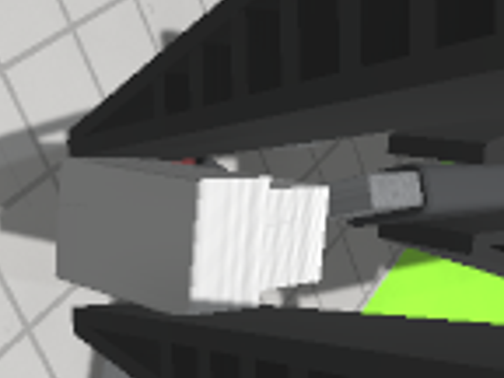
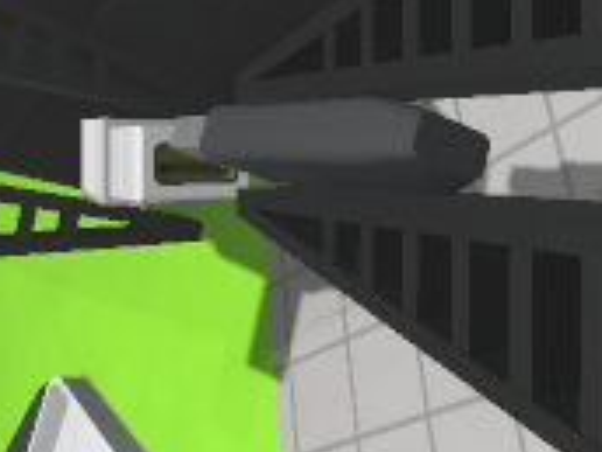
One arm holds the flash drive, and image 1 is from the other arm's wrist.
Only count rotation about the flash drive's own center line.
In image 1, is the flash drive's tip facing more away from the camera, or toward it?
Toward
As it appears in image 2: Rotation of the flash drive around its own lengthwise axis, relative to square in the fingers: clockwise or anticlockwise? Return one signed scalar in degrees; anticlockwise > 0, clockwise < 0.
-18
